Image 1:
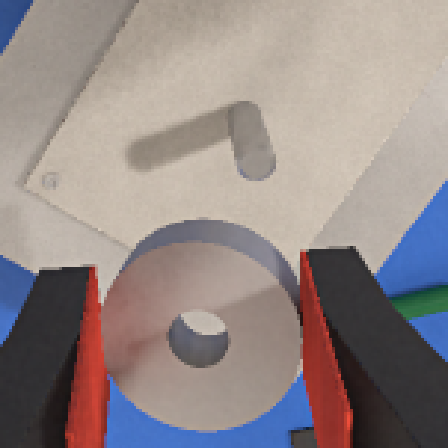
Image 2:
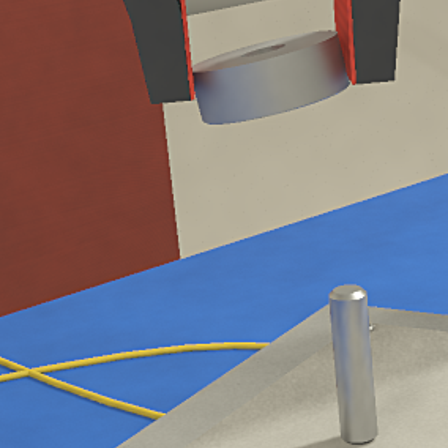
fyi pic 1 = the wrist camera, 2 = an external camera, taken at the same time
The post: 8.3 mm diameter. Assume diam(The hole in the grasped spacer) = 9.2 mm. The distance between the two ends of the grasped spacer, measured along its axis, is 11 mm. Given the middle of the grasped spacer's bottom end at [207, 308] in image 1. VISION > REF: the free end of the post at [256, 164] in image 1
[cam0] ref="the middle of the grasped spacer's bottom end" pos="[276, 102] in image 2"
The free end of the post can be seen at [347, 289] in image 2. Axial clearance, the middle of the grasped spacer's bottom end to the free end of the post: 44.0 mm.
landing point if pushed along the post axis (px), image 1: [200, 206]
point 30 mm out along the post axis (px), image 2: [336, 154]
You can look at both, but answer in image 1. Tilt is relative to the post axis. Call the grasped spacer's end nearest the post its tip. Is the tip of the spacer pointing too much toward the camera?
No
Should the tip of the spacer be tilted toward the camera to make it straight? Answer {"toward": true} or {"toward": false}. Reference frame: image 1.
{"toward": true}
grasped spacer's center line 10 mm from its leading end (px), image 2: [263, 54]
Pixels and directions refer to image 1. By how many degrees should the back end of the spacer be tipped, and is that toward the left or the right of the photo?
9°, toward the right.
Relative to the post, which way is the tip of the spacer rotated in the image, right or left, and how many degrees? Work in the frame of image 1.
Right, 9 degrees
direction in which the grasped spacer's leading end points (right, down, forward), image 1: [0.12, -0.23, 0.96]
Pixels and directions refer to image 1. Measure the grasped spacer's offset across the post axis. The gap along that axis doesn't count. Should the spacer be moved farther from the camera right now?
No
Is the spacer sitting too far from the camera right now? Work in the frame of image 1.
Yes
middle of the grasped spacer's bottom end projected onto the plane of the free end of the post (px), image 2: [295, 308]
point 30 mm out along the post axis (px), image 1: [271, 221]
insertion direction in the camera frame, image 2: [0.07, 0.96, 0.28]
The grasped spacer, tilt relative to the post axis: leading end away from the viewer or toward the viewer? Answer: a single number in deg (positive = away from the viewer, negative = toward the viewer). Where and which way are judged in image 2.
-3
